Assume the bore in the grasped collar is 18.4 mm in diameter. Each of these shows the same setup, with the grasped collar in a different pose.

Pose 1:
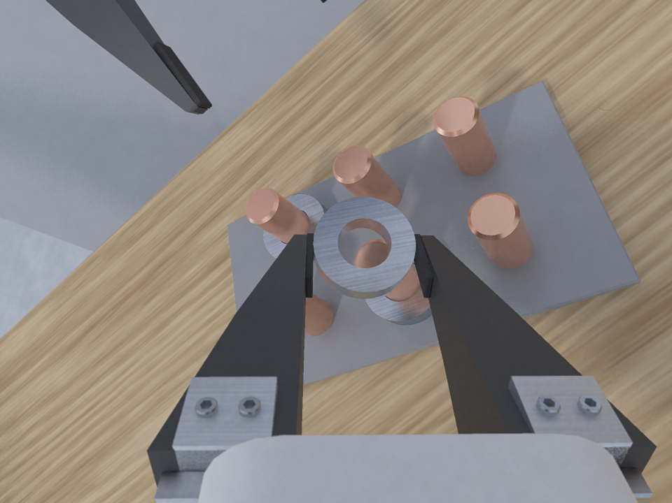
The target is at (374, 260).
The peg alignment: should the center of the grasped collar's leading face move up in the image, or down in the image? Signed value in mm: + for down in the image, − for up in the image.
-0.2
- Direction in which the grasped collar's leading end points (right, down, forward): [-0.03, 0.35, 0.94]

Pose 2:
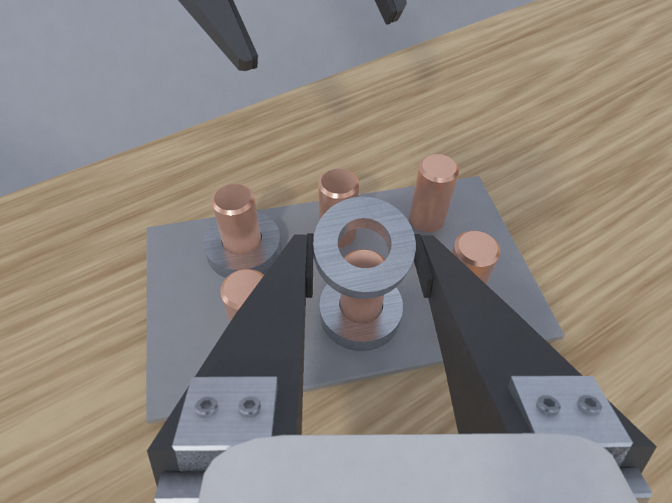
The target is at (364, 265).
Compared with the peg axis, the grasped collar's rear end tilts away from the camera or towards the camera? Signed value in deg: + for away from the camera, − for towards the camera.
-16
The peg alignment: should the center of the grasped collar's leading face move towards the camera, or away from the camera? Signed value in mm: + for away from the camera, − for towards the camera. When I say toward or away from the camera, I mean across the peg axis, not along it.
1.7
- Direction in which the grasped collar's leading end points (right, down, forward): [-0.03, 0.35, 0.94]

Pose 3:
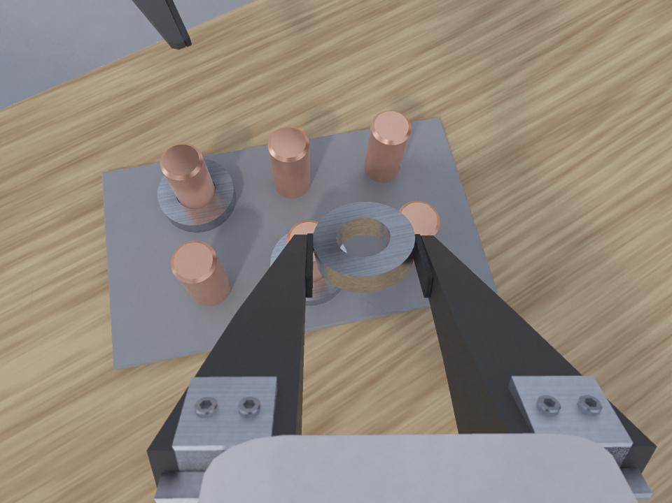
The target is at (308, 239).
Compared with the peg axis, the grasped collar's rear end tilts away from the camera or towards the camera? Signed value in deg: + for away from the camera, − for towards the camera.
21
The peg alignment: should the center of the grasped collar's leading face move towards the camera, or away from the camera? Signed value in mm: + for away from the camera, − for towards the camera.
10.7
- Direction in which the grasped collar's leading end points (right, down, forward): [0.07, 0.66, 0.74]

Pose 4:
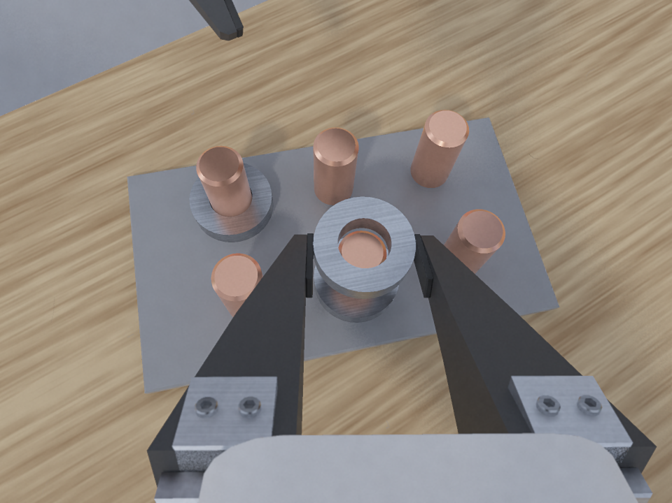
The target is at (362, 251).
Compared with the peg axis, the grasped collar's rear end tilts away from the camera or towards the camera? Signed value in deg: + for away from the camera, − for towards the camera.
0
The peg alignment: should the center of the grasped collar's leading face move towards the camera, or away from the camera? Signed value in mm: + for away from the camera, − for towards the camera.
0.0
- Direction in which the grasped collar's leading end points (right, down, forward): [-0.03, 0.35, 0.94]

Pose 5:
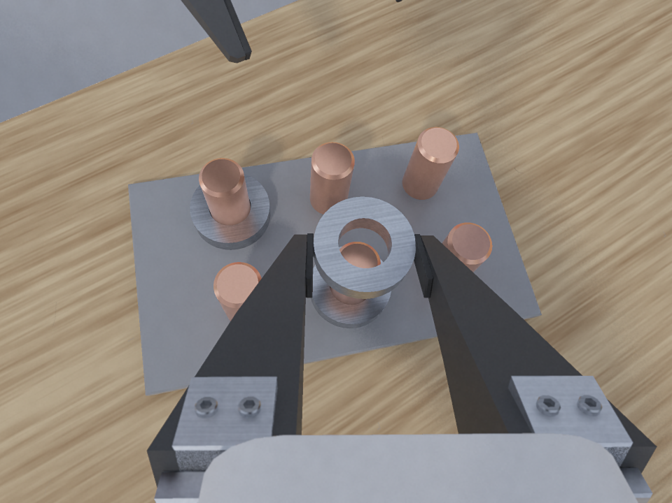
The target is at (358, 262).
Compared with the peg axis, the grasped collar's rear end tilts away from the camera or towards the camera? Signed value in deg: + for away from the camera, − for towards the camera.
0
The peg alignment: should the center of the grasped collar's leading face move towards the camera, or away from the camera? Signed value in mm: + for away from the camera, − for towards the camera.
-0.2
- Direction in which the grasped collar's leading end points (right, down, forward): [-0.06, 0.35, 0.93]

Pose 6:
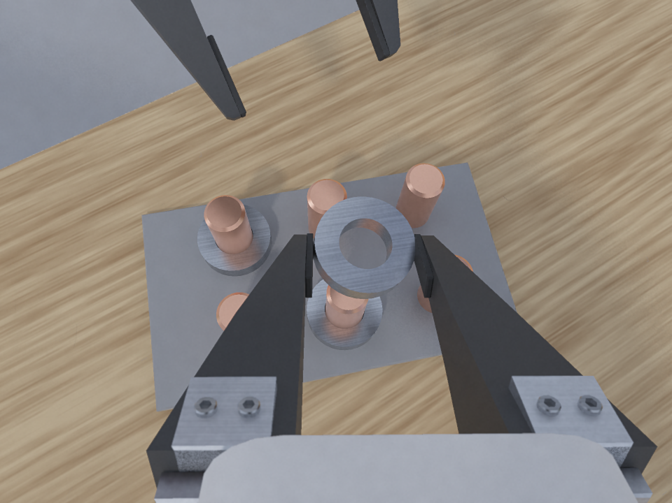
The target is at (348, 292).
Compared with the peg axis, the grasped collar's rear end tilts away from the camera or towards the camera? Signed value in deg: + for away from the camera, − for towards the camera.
0
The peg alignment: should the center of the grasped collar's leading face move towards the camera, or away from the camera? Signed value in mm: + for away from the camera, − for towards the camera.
-6.5
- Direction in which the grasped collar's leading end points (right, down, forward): [-0.13, 0.32, 0.94]

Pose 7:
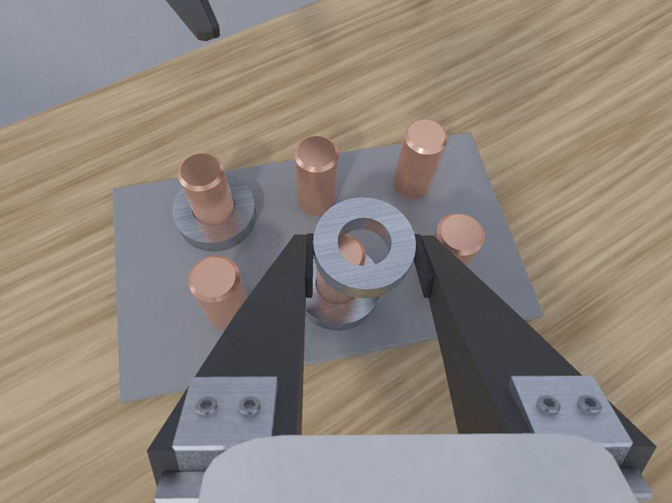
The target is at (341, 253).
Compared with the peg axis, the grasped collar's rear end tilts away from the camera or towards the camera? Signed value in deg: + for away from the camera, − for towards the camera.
0
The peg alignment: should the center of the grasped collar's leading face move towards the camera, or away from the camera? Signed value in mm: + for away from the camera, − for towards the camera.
-1.5
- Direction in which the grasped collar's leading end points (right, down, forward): [-0.03, 0.43, 0.90]
